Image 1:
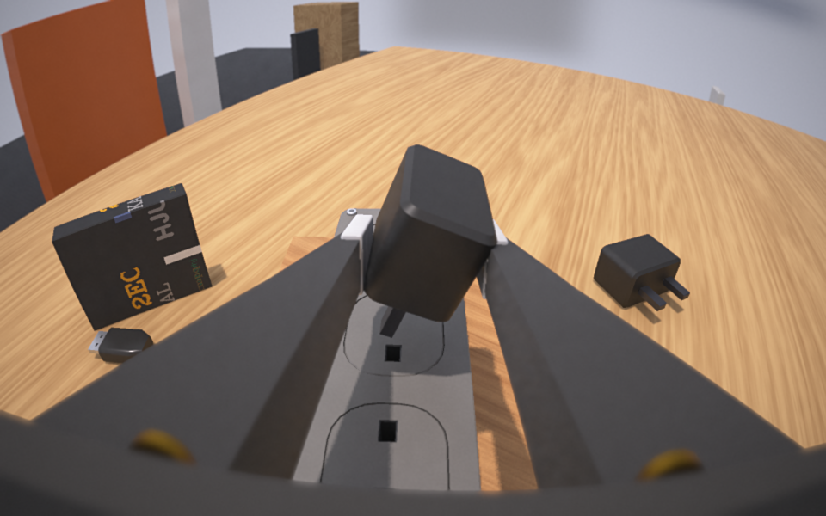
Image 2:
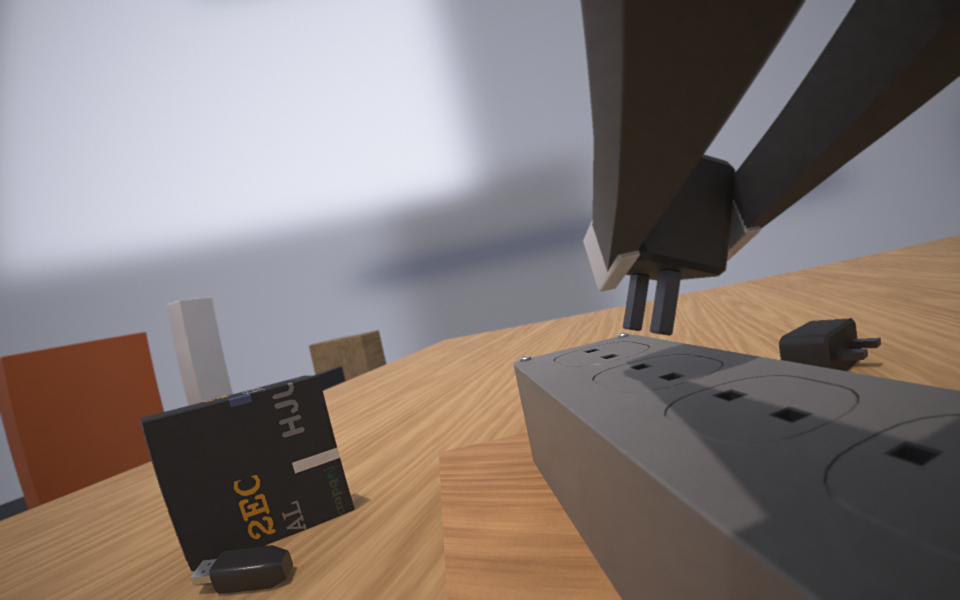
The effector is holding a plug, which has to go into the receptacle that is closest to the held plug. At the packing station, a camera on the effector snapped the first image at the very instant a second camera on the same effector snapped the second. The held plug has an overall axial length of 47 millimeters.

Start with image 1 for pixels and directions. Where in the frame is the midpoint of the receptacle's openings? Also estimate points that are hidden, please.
(394, 329)
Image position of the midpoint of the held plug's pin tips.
(388, 306)
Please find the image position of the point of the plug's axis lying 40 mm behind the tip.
(439, 205)
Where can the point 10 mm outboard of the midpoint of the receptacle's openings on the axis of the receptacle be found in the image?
(394, 307)
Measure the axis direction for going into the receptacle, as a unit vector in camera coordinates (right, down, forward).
[-0.01, 0.81, 0.58]
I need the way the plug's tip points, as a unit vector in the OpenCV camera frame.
[-0.38, 0.75, 0.54]
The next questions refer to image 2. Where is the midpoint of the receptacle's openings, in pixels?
(655, 371)
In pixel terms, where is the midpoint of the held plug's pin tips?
(645, 332)
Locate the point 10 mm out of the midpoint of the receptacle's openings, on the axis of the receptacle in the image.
(649, 337)
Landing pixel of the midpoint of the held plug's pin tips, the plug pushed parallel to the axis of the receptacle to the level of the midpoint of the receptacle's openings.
(652, 373)
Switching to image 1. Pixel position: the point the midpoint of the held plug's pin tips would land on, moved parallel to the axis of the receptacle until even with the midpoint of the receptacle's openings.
(389, 332)
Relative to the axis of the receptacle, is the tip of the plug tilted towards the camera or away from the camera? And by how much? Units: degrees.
Away, 1°
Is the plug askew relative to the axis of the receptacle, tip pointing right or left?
Left
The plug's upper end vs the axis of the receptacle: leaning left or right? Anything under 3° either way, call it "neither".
Right
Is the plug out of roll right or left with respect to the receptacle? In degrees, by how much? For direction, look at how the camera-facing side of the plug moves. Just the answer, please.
Left, 1°
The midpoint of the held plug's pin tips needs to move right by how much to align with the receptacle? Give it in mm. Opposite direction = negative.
+2
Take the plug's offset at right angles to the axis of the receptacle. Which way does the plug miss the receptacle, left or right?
left
